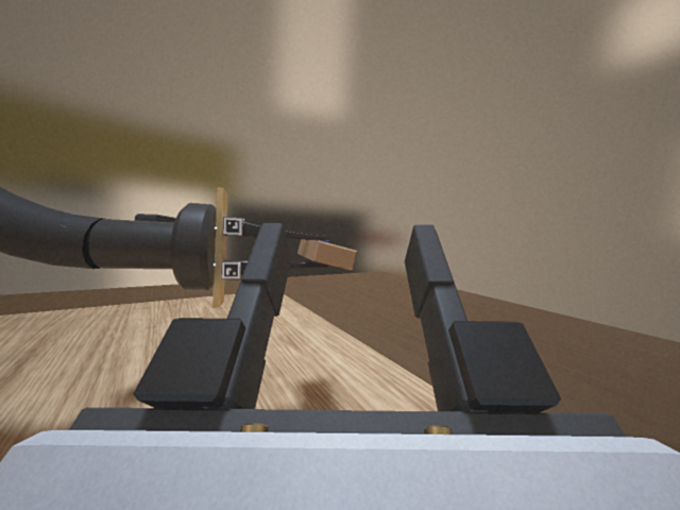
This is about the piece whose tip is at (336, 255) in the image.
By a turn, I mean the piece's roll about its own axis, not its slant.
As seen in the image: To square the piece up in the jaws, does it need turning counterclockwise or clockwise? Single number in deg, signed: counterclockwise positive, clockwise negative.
12
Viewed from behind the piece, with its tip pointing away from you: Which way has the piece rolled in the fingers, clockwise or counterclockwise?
Counterclockwise
